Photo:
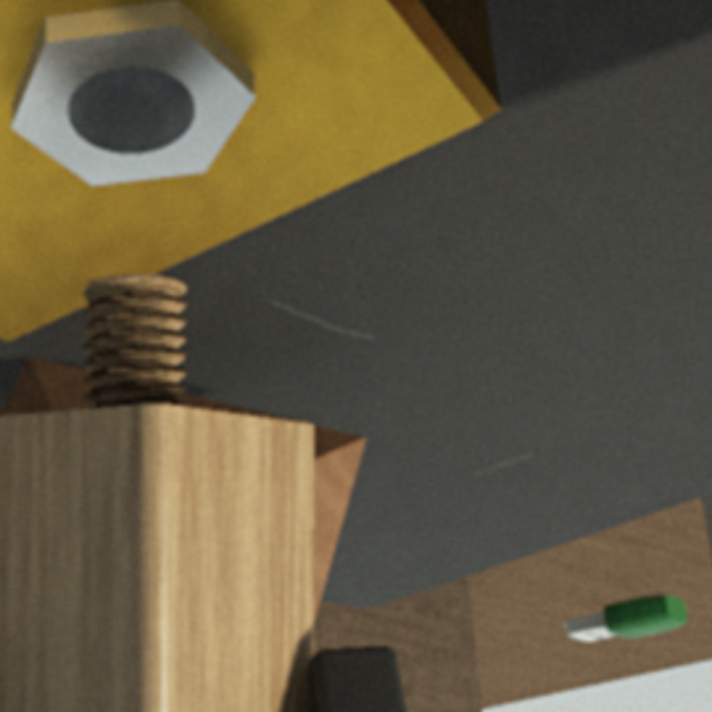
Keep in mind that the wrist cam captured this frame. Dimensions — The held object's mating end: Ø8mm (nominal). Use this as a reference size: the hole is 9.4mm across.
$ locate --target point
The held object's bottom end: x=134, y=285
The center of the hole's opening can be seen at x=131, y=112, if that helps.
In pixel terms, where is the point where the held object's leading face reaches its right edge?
x=185, y=285
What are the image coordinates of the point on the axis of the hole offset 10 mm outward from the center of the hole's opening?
x=135, y=231
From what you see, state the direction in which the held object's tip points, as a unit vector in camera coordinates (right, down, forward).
[0.00, -1.00, -0.06]
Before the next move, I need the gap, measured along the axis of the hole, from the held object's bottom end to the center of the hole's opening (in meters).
0.0106 m
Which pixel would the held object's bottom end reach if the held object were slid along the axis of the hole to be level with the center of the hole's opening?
x=131, y=165
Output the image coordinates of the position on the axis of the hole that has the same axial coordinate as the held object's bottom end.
x=135, y=239
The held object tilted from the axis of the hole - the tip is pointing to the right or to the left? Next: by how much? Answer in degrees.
right, 1.7 deg
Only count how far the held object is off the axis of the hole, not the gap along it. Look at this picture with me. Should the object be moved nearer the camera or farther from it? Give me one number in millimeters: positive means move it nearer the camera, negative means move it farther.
+6.0 mm
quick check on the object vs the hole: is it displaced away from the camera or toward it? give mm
away from the camera, 6.0 mm
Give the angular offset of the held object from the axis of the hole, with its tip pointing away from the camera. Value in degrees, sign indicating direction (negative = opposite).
-19.8
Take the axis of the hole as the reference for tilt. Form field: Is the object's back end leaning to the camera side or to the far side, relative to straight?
The back end leans 19.8° to the far side.
